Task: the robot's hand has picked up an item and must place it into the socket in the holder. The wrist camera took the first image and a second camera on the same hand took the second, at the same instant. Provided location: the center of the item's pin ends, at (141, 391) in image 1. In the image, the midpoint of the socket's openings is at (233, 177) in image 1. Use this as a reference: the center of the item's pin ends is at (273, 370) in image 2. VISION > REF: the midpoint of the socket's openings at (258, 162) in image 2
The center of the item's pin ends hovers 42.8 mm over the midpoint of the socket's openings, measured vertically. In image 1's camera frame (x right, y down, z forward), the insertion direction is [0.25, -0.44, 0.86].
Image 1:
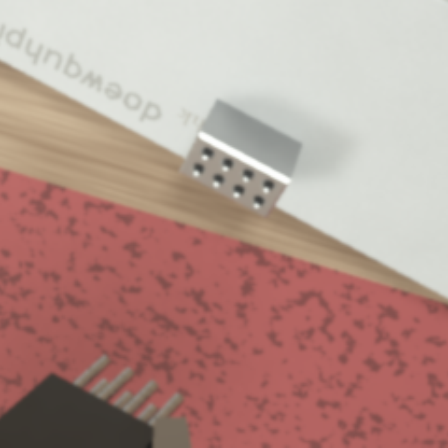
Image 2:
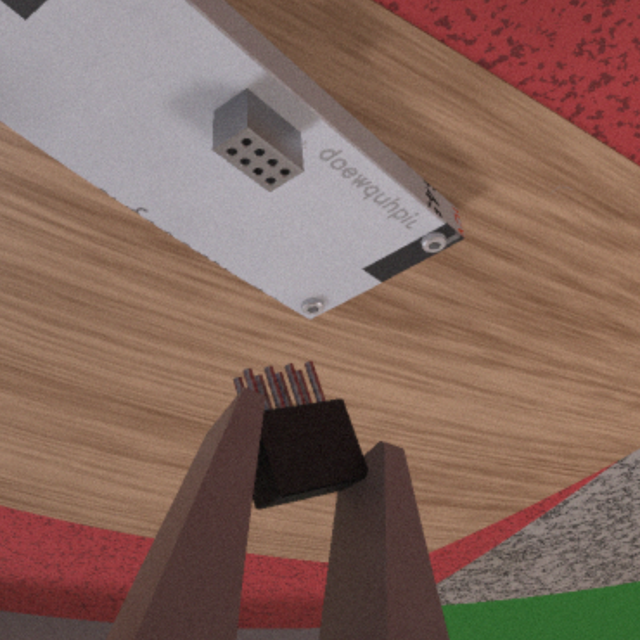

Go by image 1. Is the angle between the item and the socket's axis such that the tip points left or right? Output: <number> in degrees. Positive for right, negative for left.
18
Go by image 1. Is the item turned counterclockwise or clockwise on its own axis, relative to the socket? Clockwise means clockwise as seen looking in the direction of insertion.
Counterclockwise
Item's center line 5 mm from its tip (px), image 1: (115, 417)
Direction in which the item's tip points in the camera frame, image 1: [0.53, -0.29, 0.80]
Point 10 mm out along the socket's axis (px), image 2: (260, 204)
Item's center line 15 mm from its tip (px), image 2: (304, 466)
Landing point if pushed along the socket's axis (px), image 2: (262, 161)
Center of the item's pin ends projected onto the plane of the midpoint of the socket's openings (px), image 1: (230, 179)
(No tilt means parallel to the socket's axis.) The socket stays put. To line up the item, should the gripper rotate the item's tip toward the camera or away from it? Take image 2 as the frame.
Rotate the tip 13° away from the camera.
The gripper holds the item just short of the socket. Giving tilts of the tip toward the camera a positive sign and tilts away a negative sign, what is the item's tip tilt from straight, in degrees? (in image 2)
+13°
